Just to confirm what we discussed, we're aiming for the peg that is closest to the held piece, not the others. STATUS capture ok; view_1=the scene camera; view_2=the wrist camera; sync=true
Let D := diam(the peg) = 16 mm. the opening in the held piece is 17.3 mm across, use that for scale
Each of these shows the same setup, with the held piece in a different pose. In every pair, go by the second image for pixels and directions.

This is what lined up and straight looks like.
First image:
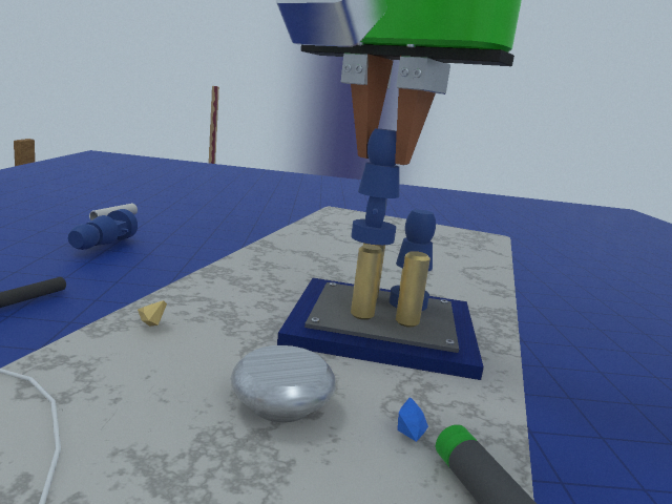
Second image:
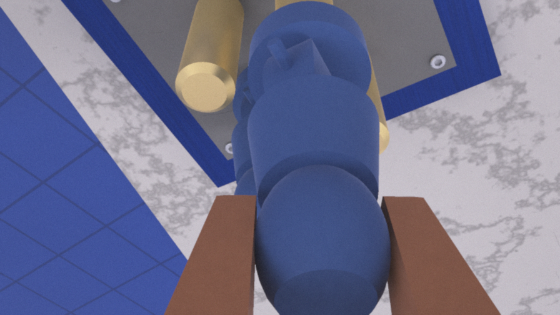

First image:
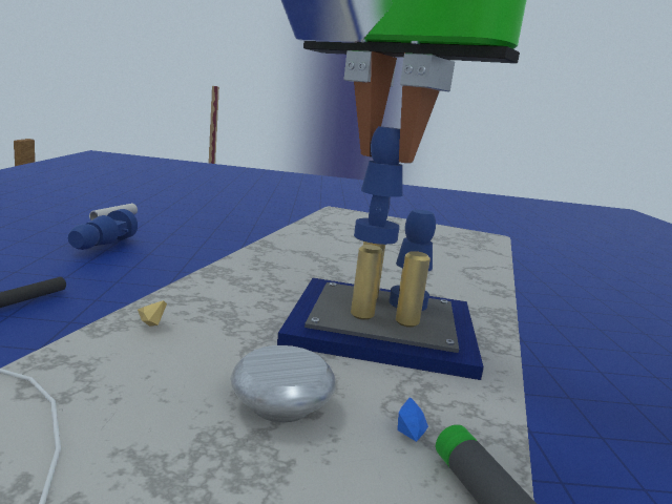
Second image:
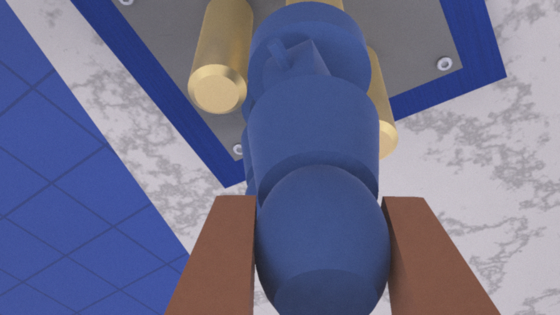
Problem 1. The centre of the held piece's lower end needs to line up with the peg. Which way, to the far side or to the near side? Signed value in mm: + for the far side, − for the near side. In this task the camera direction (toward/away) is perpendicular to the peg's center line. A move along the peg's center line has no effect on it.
2

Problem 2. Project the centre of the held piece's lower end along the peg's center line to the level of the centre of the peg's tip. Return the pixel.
(306, 42)

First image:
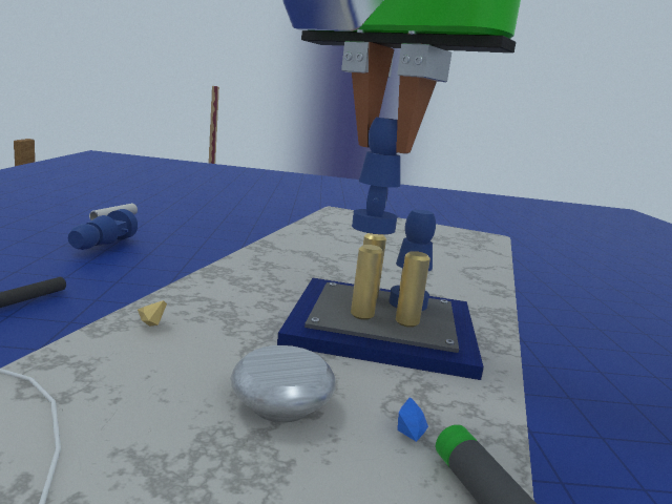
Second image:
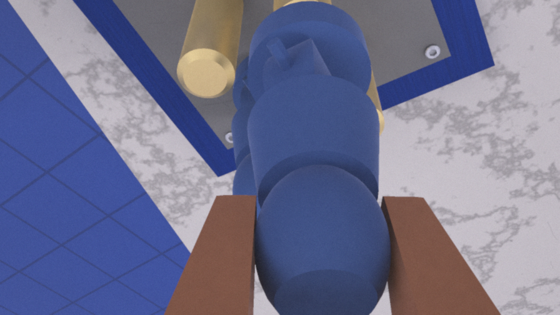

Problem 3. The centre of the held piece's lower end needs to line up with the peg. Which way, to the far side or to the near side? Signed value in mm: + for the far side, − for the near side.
0

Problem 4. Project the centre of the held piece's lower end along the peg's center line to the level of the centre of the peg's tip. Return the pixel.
(305, 31)
